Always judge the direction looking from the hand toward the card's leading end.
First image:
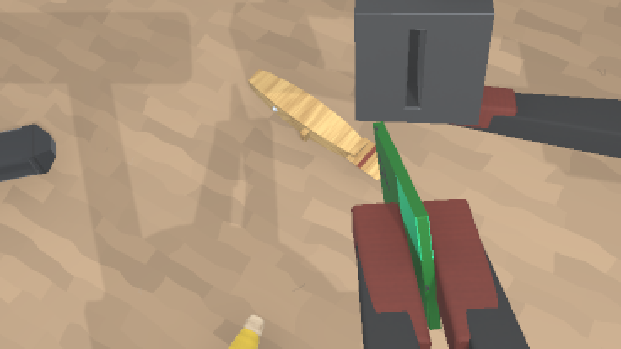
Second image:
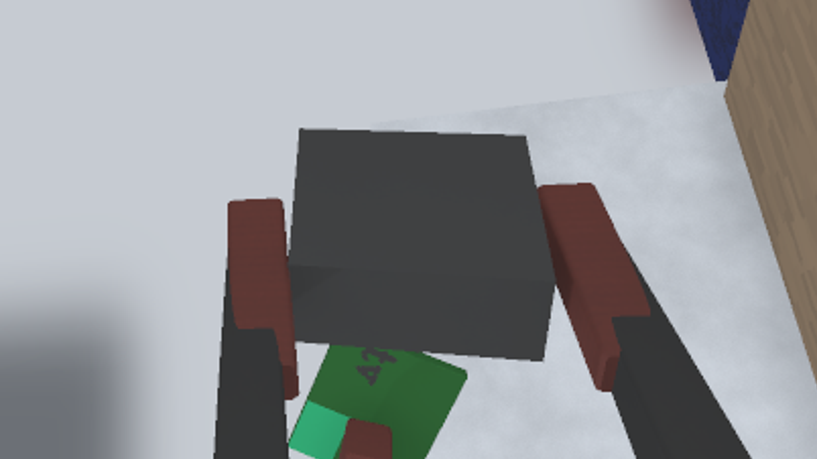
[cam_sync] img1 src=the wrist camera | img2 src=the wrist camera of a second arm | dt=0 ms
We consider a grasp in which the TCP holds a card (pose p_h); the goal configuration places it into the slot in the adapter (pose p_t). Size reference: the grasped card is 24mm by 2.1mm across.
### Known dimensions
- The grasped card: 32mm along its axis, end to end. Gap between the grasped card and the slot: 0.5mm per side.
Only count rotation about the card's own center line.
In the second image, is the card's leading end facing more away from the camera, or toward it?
toward
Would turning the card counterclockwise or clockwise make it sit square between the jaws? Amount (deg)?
clockwise, 4.9 degrees
